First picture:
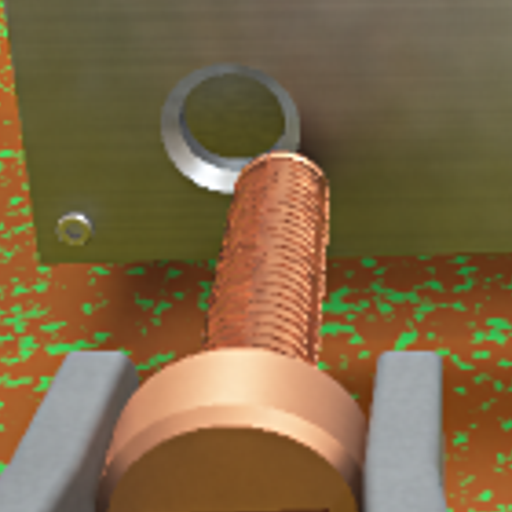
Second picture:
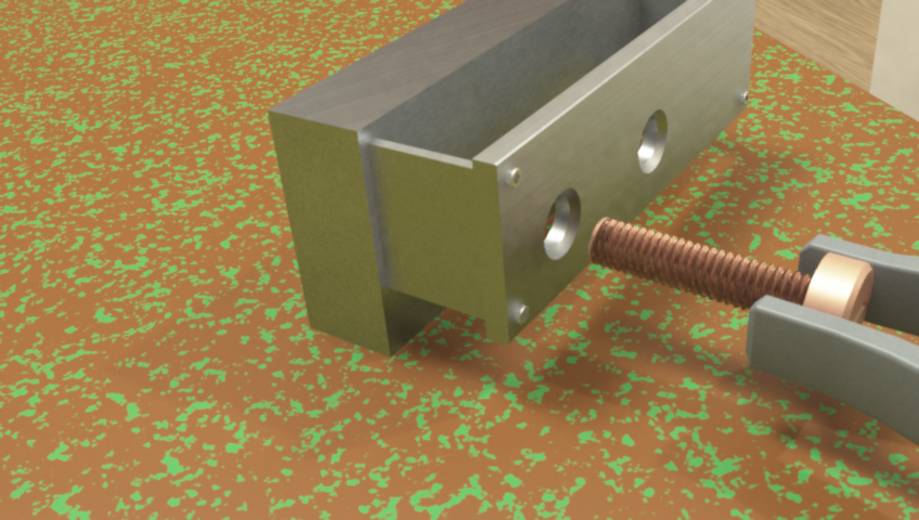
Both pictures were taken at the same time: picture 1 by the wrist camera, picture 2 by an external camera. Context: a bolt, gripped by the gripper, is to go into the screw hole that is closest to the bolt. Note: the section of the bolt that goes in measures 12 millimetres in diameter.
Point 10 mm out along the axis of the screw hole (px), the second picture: [600, 234]
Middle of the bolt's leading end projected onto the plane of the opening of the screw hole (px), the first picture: [286, 173]
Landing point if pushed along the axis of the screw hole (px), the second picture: [577, 234]
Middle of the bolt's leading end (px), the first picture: [282, 193]
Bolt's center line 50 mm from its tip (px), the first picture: [245, 446]
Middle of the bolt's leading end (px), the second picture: [599, 240]
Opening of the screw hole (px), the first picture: [230, 129]
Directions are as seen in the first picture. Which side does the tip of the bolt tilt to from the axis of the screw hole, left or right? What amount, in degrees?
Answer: Left, 1°
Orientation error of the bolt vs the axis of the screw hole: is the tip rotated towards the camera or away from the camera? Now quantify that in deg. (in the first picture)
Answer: Towards, 2°
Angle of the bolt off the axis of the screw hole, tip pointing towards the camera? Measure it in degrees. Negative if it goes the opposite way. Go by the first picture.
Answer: 2
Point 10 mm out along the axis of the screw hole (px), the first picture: [221, 160]
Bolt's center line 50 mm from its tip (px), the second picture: [806, 301]
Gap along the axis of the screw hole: 6 mm
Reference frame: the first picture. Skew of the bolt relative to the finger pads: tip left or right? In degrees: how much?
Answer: Left, 4°
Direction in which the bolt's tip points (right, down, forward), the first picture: [-0.07, -0.42, 0.91]
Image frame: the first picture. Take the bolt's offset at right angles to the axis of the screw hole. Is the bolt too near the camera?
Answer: No
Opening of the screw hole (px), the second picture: [562, 224]
